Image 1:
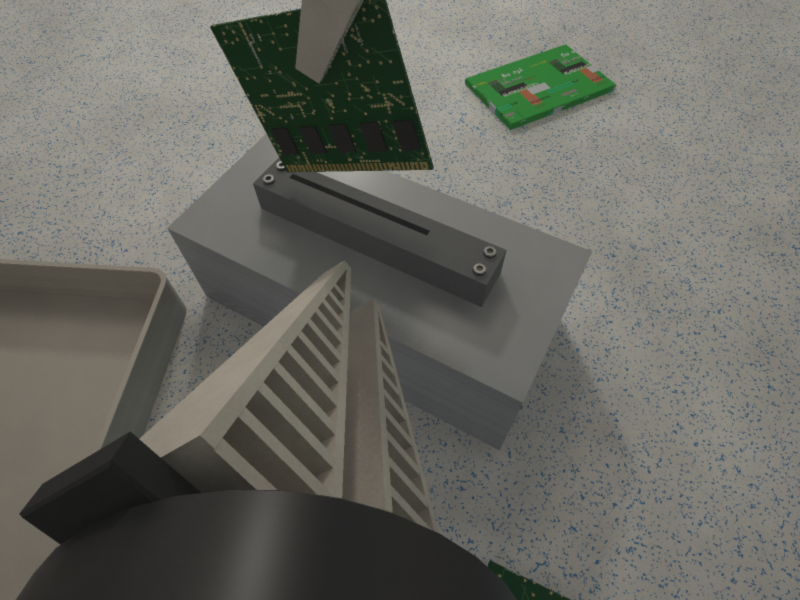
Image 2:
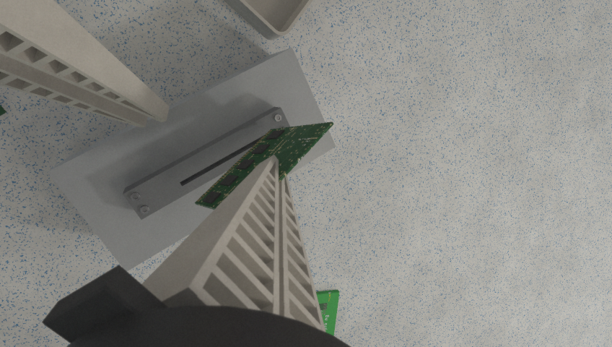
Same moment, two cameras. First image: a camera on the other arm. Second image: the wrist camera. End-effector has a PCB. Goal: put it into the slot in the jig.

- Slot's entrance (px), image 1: x=356, y=203
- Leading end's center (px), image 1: x=355, y=170
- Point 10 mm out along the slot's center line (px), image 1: x=355, y=186
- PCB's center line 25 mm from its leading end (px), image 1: x=333, y=116
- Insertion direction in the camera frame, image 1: [0.01, 0.55, 0.84]
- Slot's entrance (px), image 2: x=228, y=157
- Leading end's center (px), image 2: x=235, y=164
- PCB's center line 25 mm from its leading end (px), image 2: x=254, y=165
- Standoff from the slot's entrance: 17 mm
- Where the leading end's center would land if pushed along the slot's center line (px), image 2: x=230, y=159
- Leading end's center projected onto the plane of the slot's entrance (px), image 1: x=358, y=199

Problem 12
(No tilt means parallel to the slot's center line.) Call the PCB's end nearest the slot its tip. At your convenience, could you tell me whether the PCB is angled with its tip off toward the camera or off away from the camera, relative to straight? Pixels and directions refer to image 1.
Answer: Toward

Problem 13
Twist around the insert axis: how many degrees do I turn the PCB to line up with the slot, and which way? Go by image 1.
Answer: 10°, clockwise

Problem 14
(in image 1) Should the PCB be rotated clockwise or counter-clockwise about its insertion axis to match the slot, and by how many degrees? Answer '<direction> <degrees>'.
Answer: clockwise 10

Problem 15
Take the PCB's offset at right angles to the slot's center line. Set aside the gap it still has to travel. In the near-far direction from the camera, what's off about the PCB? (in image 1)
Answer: It's too far from the camera.

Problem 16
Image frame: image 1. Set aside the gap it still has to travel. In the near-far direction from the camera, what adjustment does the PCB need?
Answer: Move it nearer the camera.

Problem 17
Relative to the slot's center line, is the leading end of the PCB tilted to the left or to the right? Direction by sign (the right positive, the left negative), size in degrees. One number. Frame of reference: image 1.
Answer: 15

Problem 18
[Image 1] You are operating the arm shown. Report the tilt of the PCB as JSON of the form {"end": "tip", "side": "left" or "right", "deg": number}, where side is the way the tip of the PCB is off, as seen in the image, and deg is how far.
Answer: {"end": "tip", "side": "right", "deg": 15}
